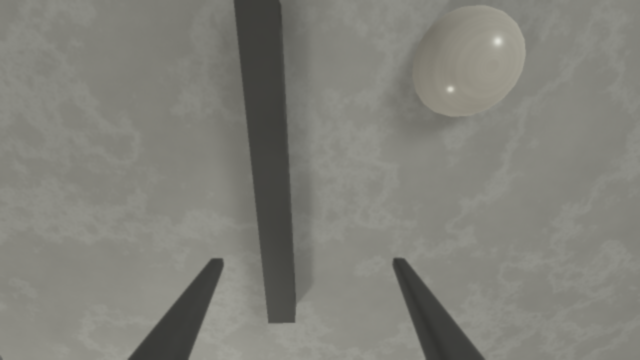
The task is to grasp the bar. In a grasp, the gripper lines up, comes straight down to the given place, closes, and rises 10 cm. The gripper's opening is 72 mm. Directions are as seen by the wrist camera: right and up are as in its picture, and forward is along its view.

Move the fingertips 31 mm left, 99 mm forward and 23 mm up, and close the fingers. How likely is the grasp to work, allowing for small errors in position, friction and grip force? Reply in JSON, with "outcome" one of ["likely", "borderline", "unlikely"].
{"outcome": "likely"}
